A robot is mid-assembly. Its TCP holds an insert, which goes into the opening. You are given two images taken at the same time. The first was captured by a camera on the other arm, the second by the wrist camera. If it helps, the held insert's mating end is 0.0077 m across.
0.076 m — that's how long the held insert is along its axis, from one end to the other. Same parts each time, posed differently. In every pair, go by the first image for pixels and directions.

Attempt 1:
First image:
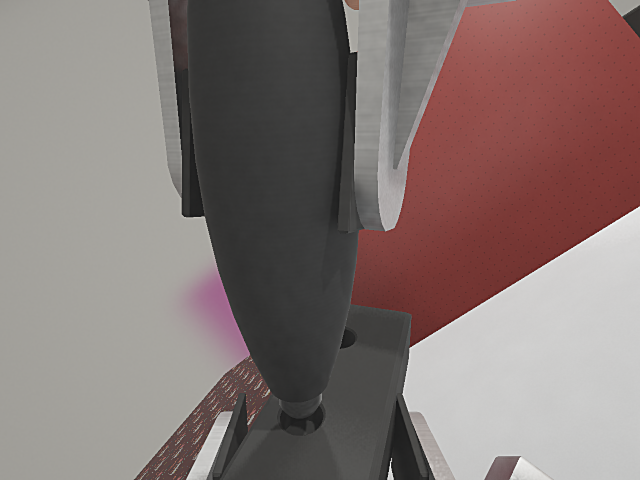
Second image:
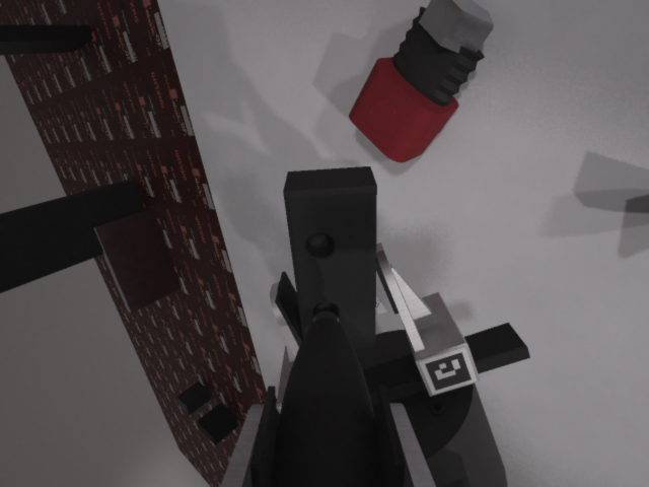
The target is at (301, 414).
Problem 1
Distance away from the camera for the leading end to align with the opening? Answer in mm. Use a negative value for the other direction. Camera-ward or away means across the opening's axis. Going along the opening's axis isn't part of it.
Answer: 0
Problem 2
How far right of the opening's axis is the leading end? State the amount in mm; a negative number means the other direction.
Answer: 0

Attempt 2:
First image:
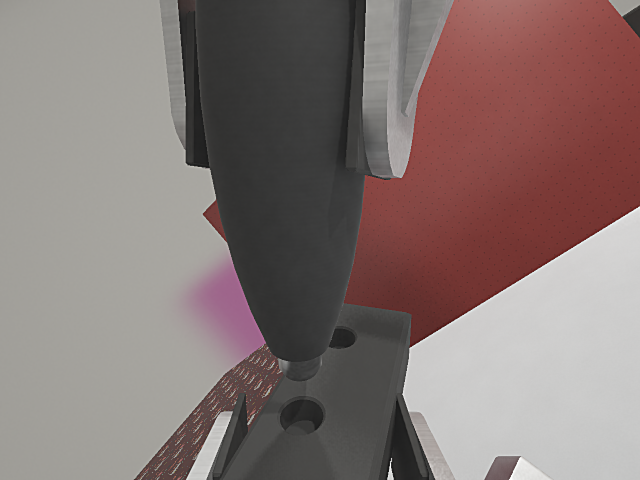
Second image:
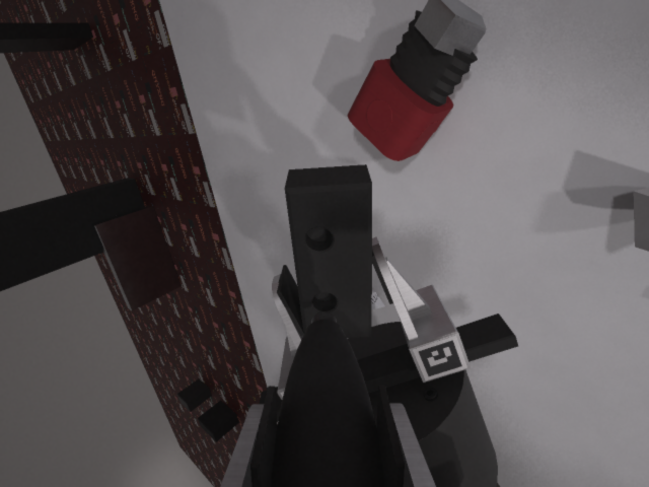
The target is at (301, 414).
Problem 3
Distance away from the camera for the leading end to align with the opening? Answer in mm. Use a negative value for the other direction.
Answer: -2
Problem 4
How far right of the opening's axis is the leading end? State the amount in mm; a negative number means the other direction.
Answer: +1

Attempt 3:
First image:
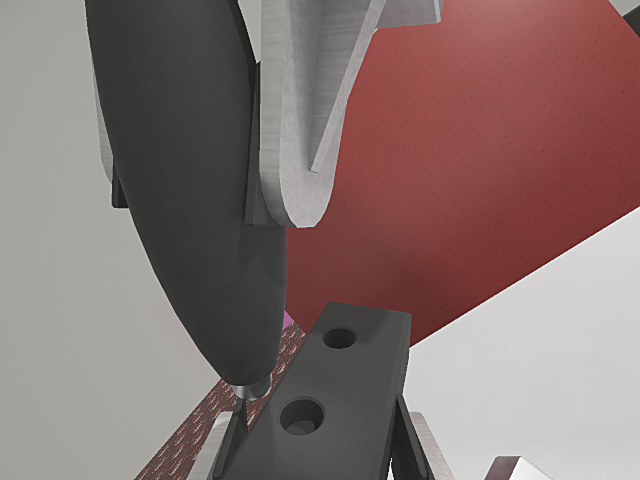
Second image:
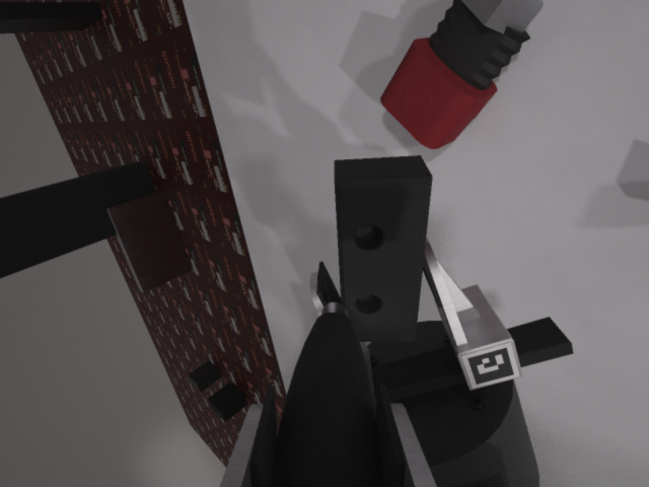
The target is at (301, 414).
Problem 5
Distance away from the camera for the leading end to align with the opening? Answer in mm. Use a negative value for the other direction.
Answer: -6
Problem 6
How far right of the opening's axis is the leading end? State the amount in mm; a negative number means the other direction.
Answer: -8

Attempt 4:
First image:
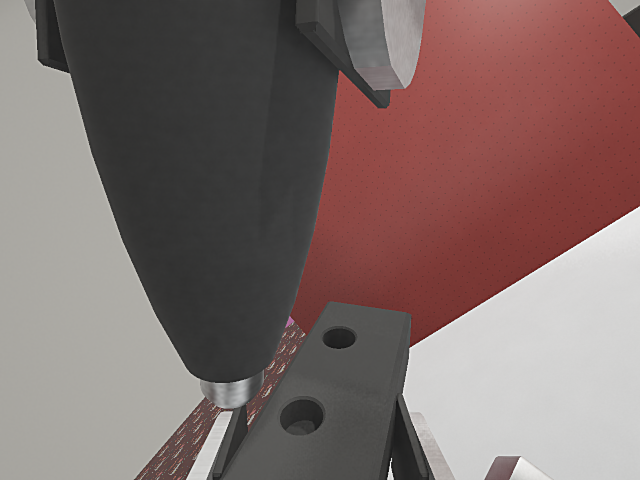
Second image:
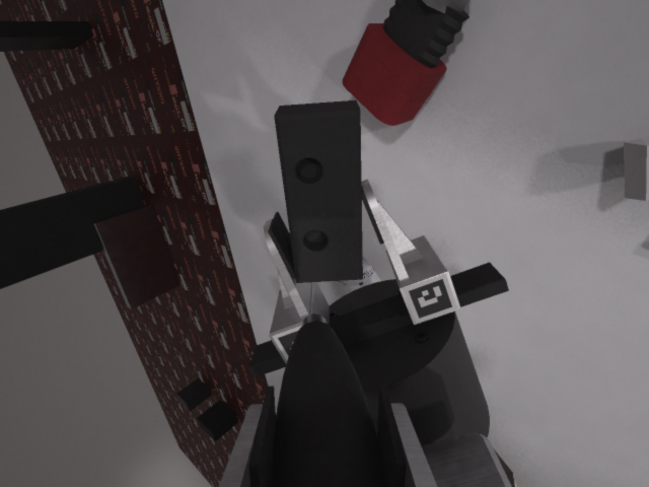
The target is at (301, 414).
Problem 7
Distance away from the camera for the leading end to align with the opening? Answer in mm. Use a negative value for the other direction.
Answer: +13
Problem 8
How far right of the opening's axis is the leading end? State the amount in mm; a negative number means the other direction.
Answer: -9
